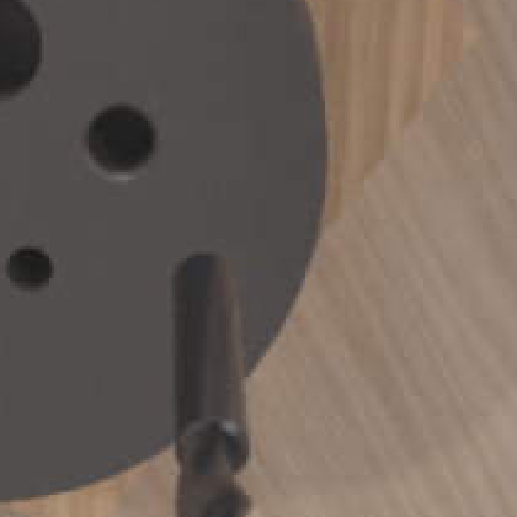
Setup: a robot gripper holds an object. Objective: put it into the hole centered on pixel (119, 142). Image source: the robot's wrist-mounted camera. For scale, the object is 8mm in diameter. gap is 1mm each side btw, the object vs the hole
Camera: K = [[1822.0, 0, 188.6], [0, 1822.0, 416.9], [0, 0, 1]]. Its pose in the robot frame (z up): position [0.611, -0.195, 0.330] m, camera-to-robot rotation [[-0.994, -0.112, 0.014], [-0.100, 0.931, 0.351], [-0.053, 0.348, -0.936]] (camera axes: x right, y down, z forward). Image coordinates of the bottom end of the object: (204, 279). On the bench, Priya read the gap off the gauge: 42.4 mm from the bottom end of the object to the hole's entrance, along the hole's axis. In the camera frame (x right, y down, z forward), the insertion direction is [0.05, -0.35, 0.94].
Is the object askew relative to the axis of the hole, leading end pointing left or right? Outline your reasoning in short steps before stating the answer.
Leading end at (204, 279)
50 mm back along its center line: (213, 481)
If it were straight, that would be at (182, 416)
The difference has a component of 31.6 px right
At about 9.78 px/mm, that's 31.6 / 9.78 = 3.2 mm
Its back end leans asin(3.2 / 50) = 4° that way, so its leading end points left
=> Left
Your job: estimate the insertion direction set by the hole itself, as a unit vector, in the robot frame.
[0.00, 0.00, -1.00]
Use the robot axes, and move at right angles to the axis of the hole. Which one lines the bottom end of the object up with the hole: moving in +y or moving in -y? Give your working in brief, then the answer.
Move right ≈ -14.4 mm, along [-0.99, -0.10, 0.00]
Move down in the image ≈ -8.7 mm, along [-0.10, 0.99, 0.00]
y: -14.4 × -0.1 + -8.7 × 0.99 = -7.2 mm
=> -y
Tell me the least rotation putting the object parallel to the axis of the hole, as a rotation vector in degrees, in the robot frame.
[8, 5, 0]
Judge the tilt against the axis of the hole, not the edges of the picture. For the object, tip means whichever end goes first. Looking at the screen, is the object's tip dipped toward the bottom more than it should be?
No
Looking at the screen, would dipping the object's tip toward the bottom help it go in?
Yes
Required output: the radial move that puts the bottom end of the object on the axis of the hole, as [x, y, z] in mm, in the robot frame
[15.2, -7.2, 0.0]
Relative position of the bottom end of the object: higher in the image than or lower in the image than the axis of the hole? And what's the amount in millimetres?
Lower, 8.7 mm
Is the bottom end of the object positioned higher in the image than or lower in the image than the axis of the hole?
Lower
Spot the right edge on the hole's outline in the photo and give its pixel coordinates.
(153, 142)
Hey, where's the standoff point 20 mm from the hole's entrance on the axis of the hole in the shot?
(106, 172)
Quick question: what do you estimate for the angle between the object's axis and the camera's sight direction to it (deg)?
25°
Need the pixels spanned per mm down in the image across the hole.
6.7
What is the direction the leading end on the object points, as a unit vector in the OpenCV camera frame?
[-0.01, -0.48, 0.88]
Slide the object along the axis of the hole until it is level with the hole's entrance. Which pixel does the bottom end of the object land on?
(217, 200)
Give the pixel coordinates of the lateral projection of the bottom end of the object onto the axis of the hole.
(90, 211)
